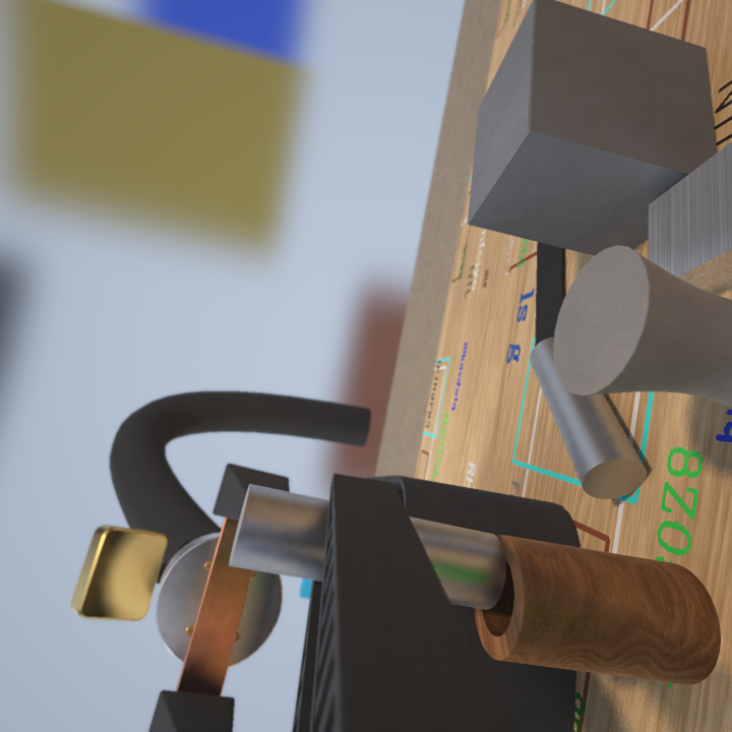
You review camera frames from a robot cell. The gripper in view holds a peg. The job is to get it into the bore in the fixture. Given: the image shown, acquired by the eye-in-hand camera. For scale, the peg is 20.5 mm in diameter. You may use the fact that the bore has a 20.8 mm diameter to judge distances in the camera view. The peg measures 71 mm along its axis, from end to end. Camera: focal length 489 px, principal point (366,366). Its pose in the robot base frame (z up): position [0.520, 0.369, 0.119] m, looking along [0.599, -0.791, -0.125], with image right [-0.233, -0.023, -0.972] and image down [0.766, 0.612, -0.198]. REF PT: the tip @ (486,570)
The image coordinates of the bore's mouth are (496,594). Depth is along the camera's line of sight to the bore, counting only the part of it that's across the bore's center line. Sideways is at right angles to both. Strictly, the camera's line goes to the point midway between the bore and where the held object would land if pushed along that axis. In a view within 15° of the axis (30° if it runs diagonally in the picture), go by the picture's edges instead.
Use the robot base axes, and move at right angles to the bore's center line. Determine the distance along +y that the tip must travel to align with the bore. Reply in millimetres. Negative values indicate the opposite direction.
7.3
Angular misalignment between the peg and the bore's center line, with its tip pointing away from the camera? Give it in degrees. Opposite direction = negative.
6
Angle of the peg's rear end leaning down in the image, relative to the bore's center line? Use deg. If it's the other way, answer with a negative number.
-1
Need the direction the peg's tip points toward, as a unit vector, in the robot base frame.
[0.10, -0.03, -0.99]
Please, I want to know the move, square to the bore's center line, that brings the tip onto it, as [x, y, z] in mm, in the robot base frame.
[-0.9, 7.3, 0.0]
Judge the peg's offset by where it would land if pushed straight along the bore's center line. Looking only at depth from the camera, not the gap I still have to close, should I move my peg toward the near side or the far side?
Toward the near side.
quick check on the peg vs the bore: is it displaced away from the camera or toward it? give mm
away from the camera, 4.5 mm
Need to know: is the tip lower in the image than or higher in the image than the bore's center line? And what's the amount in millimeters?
5.8 mm higher
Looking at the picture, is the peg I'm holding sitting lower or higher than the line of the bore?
higher
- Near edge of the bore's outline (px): (514,597)
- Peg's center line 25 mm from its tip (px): (406,555)
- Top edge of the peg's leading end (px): (489,533)
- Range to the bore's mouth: 15.3 cm
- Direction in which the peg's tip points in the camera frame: [0.95, 0.25, 0.20]
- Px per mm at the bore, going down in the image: 4.0
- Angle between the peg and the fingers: 86°
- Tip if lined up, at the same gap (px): (492,593)
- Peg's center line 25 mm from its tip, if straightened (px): (403,557)
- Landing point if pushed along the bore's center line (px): (490,570)
